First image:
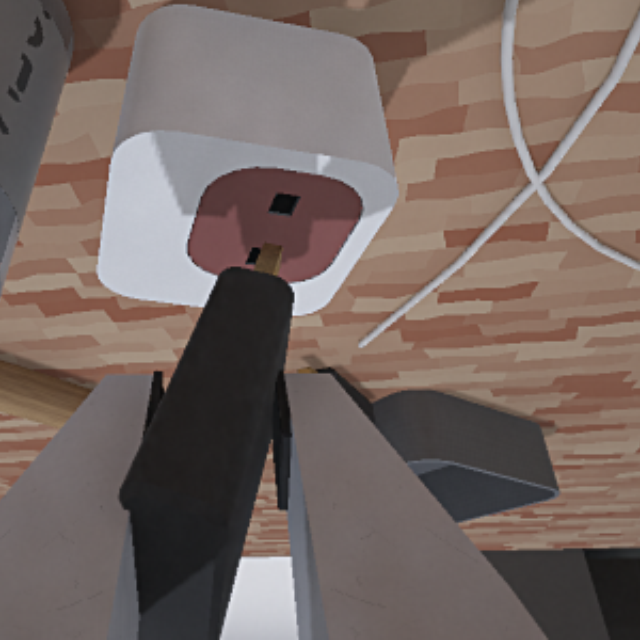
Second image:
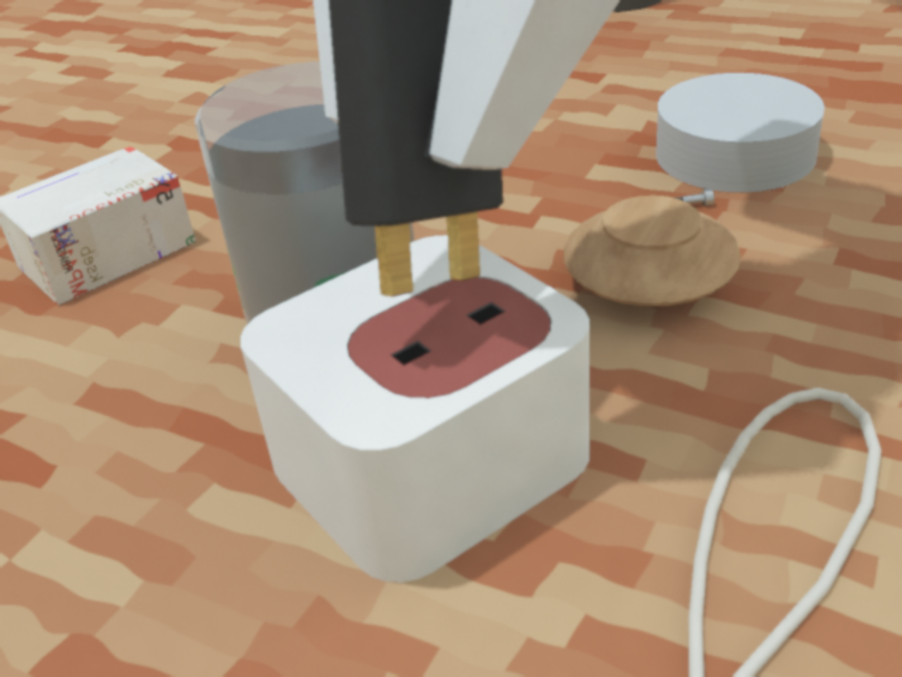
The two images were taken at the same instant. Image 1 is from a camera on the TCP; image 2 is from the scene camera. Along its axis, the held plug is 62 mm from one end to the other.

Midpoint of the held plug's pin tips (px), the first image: (268, 294)
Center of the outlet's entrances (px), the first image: (271, 232)
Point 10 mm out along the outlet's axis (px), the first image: (271, 269)
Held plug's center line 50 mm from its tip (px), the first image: (195, 504)
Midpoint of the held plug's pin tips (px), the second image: (432, 286)
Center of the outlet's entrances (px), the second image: (449, 332)
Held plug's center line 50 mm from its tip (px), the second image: (418, 54)
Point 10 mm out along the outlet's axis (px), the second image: (445, 297)
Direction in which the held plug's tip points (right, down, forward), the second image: [0.06, 0.97, 0.22]
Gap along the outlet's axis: 14.3 mm
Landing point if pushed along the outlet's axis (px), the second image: (438, 337)
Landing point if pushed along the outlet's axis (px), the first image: (267, 239)
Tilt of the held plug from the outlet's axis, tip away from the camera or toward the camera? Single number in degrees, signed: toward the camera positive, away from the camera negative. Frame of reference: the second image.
24
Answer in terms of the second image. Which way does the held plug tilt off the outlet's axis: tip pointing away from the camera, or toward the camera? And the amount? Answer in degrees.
Toward, 24 degrees
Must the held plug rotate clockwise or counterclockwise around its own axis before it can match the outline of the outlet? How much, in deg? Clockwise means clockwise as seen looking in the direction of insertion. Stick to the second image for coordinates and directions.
Clockwise, 12 degrees
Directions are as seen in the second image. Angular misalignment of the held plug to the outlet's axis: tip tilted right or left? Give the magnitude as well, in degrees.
Left, 3 degrees
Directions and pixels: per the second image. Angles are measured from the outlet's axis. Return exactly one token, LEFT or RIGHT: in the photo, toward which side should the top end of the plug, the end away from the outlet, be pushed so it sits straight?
LEFT
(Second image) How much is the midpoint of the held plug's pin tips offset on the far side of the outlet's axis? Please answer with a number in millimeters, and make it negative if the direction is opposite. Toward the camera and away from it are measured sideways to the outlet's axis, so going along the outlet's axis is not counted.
-1.5
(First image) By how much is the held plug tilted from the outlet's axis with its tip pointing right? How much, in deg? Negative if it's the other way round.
13
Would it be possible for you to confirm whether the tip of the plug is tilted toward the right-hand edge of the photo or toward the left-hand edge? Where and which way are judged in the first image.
It is tilted toward the right-hand edge.
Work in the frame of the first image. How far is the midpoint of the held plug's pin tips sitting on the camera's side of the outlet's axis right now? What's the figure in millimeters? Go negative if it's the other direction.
-2.8
